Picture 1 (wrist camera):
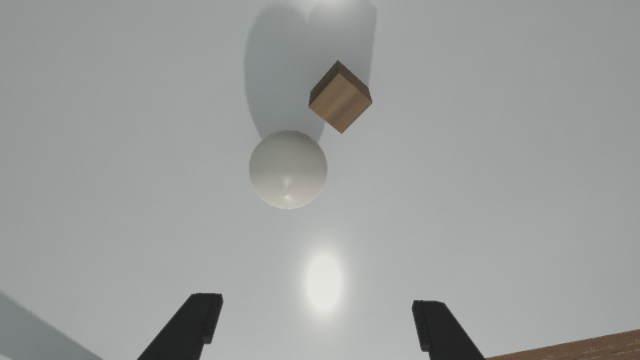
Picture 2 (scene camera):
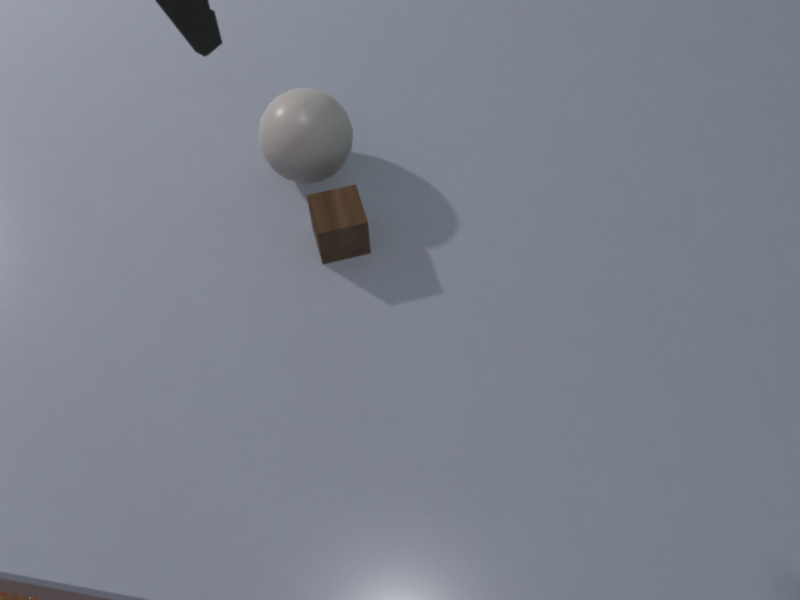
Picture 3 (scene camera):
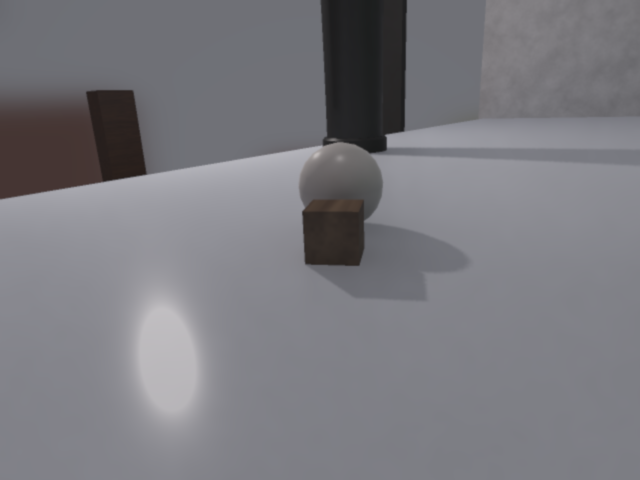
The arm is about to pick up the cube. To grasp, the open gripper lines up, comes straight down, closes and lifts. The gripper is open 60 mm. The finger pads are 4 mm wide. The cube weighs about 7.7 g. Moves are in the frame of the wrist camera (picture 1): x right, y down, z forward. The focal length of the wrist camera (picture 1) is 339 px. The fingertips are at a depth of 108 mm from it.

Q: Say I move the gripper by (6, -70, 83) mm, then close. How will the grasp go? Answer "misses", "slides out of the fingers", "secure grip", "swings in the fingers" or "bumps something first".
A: slides out of the fingers
